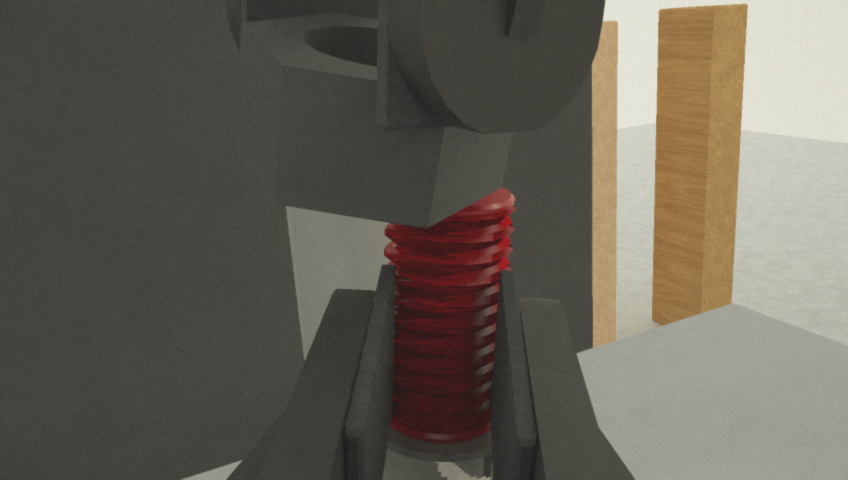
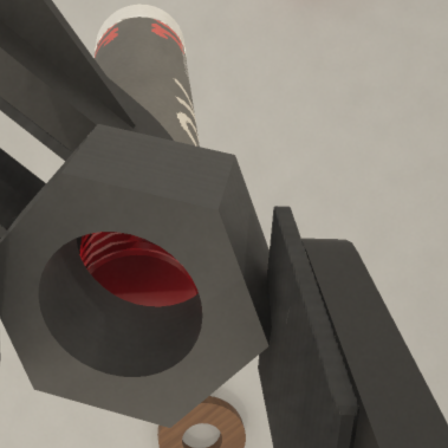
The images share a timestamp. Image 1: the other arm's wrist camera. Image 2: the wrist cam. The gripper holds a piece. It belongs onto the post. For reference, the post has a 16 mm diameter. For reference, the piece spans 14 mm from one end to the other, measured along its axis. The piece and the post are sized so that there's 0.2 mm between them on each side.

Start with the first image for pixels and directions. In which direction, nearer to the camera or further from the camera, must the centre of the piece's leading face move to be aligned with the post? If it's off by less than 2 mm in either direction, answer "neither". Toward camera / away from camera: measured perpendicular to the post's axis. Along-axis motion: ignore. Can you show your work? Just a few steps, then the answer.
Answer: The first image: leading end at [368, 168], post at [450, 191]
The second image: leading end at [147, 242], post at [137, 307]
Let g be the gap along the axis, d the offset away from the first image's camera, and s the offset to the right in the first image
s ≈ -9.4 mm
In the first image it looks 2.1 mm out along the axis: 0.97 g + 0.23 d + 0.01 s = 2.1
In the second image it looks 1.0 mm across the axis (right is positive): 0.82 d - 0.57 s = 1.0
Solving: g = 3.5 mm, d = -5.3 mm
=> further

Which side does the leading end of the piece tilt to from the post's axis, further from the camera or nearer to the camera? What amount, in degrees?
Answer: 10° further

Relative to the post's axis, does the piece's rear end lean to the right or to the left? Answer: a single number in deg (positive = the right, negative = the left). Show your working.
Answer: Leading end at [368, 168]
10 mm back along its center line: [379, 80]
If it were straight, that would be at [370, 76]
The difference has a component of 10.5 px to the right
At about 9.47 px/mm, that's 10.5 / 9.47 = 1.1 mm
Its rear end leans asin(1.1 / 10) = 6° that way, so its leading end points to the left
=> 6

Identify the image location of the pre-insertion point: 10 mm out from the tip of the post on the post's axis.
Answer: [454, 106]

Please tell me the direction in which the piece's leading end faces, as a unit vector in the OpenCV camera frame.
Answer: [-0.15, 0.88, 0.45]

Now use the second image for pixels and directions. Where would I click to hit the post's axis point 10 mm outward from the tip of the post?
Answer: [137, 357]

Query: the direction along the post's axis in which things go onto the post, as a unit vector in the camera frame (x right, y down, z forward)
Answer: [0.04, -0.42, 0.91]

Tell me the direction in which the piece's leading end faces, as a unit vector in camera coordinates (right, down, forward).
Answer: [0.25, -0.40, 0.88]

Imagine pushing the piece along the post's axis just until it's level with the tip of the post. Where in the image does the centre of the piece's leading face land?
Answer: [146, 227]

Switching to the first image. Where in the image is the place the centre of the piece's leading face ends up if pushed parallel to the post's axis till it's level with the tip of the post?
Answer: [368, 199]
